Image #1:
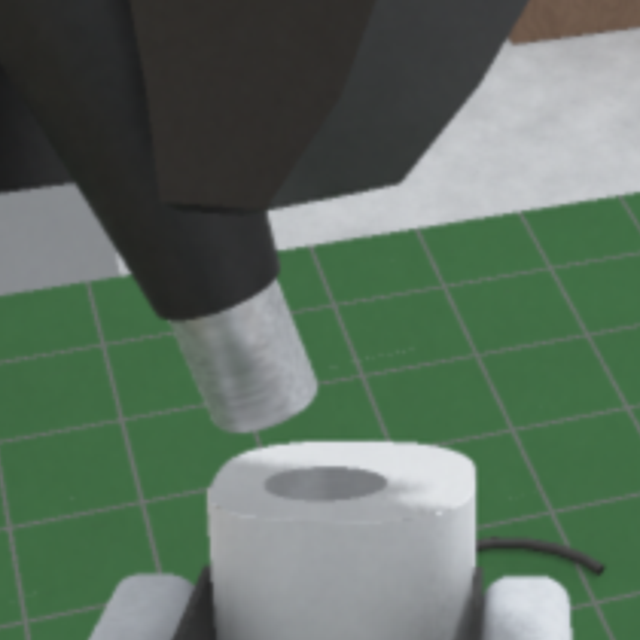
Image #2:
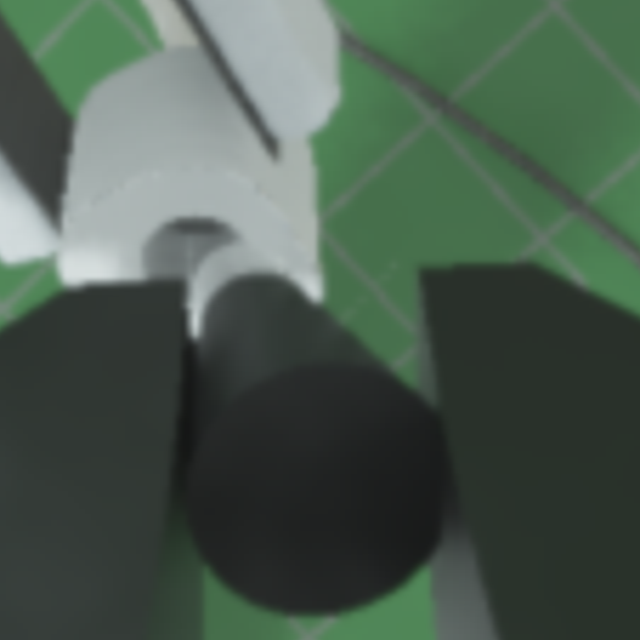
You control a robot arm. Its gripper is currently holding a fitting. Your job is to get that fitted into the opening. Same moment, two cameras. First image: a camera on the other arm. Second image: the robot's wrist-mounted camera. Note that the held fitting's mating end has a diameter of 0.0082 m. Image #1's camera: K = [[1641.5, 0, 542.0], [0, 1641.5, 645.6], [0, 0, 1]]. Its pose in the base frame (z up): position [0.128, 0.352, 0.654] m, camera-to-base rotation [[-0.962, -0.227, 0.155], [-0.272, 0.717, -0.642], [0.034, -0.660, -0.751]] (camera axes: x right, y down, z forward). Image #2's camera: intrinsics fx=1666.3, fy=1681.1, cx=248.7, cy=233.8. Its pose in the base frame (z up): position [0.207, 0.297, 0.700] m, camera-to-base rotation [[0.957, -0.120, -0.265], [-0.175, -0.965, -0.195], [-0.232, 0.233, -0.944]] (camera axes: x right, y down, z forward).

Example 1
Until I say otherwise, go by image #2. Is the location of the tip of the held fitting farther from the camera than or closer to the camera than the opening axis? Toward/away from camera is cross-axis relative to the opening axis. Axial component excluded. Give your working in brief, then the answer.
Image #2: leading end at [242, 289], opening at [196, 260]
Image #1: leading end at [266, 404], opening at [325, 483]
Let g be the gap along the axis, d the offset away from image #2's camera, and s the offset to the right in image #2
s ≈ 3.9 mm
In image #2 it looks 2.2 mm out along the axis: 0.62 g + 0.79 d - 0.02 s = 2.2
In image #1 it looks 5.9 mm out along the axis: 0.96 g + 0.22 d + 0.17 s = 5.9
Solving: g = 5.8 mm, d = -1.7 mm
Answer: Closer
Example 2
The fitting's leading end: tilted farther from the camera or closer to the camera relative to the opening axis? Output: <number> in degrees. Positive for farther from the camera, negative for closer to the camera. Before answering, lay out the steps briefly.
Leading end at [242, 289]
30 mm back along its center line: [302, 441]
If it were straight, that would be at [242, 575]
The difference has a component of 111.1 px closer to the camera
At about 10.73 px/mm, that's 111.1 / 10.73 = 10.4 mm
Its rear end leans asin(10.4 / 30) = 20° that way, so its leading end points farther from the camera
Answer: +20
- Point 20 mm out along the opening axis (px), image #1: [314, 210]
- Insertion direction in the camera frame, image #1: [-0.01, 0.93, 0.37]
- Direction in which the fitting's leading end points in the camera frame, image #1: [0.27, 0.78, 0.57]
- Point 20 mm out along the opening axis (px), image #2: [190, 426]
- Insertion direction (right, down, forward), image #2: [0.00, -0.61, 0.80]
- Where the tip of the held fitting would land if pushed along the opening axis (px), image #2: [242, 244]
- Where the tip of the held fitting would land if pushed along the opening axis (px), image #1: [270, 480]
